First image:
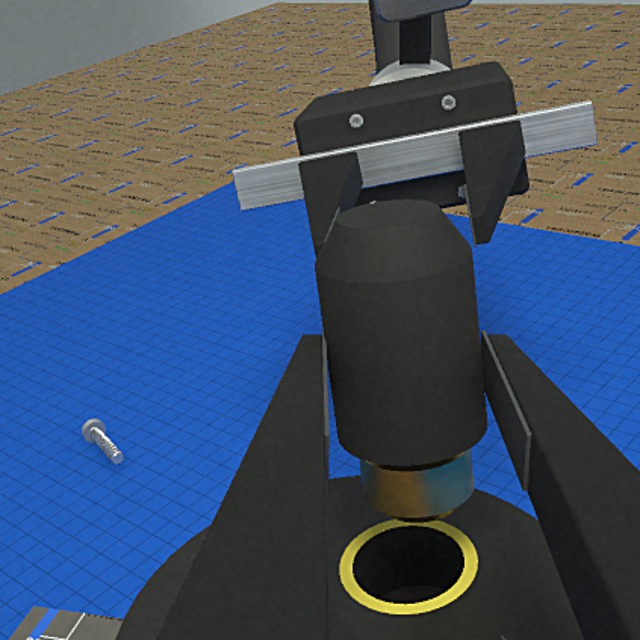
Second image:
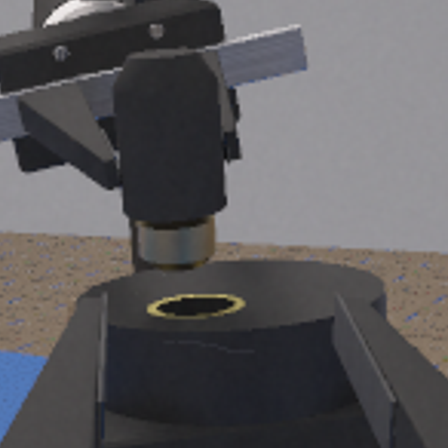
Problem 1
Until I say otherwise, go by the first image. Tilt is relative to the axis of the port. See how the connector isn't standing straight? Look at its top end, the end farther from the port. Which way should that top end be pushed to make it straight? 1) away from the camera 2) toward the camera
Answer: 2

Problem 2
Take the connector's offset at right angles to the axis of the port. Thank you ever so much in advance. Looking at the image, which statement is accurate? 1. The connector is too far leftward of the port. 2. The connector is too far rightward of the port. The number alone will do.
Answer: 2

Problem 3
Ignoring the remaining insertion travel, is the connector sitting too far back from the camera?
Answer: Yes.
